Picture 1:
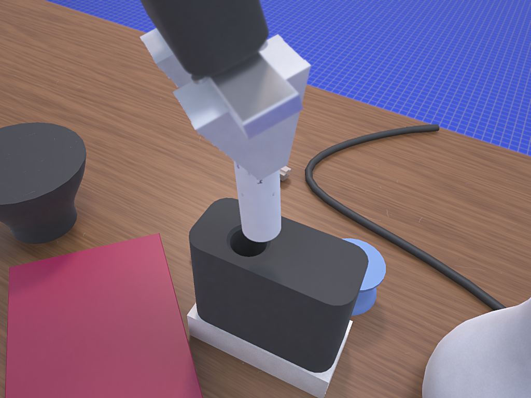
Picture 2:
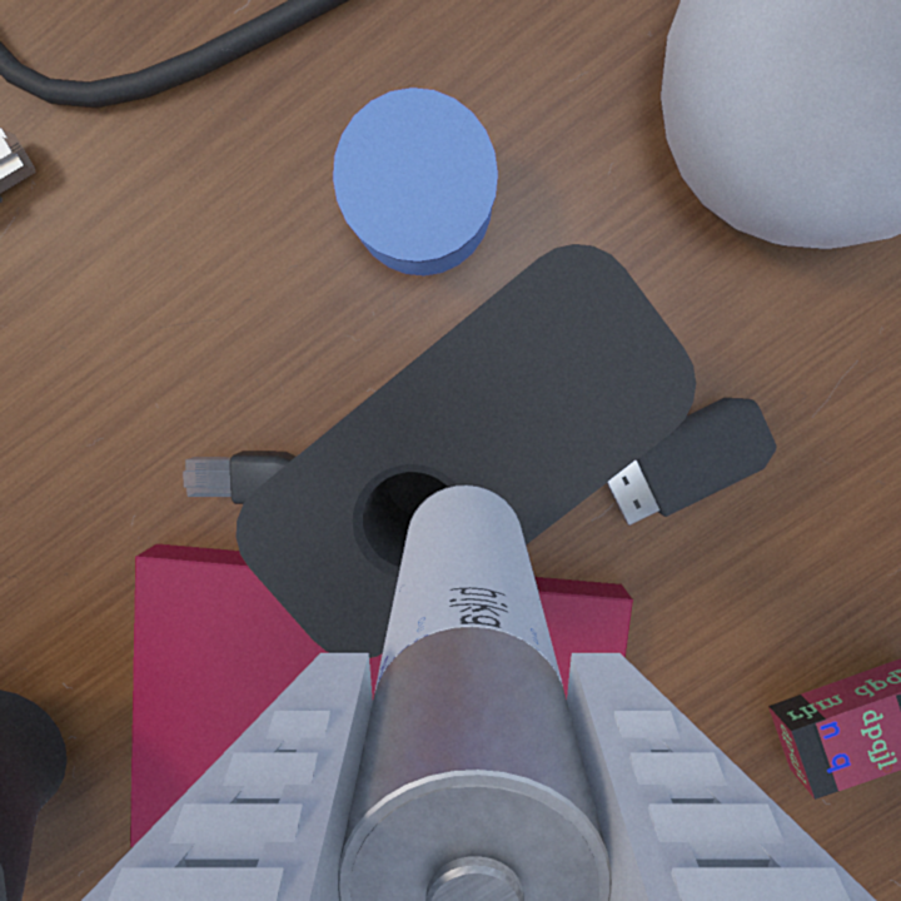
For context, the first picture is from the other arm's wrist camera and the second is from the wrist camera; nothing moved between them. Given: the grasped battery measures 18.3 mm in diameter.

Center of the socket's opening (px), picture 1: (248, 240)
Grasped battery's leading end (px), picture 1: (261, 227)
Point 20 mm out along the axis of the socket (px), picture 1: (249, 212)
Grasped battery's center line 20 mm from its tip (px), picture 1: (259, 197)
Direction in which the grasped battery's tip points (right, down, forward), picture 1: [0.04, 0.68, 0.73]
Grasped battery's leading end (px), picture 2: (464, 539)
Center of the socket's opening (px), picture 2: (411, 522)
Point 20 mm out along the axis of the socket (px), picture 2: (403, 553)
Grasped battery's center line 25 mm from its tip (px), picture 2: (466, 612)
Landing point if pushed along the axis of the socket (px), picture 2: (463, 513)
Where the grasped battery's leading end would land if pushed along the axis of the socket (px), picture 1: (260, 252)
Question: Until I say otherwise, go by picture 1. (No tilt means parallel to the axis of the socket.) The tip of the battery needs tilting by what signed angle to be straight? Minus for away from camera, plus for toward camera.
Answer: +2°
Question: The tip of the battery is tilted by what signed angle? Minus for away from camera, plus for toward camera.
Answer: -2°
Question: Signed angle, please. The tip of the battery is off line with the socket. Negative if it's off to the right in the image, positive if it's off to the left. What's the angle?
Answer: -5°
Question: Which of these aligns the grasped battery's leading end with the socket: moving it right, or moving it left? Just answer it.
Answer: Left
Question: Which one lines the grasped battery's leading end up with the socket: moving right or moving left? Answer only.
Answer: Left
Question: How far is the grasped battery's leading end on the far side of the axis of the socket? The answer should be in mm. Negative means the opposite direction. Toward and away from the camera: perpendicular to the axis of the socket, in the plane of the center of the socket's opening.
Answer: -7.9
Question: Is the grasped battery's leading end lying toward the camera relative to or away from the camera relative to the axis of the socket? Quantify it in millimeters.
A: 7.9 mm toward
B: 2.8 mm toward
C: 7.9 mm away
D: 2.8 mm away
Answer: A
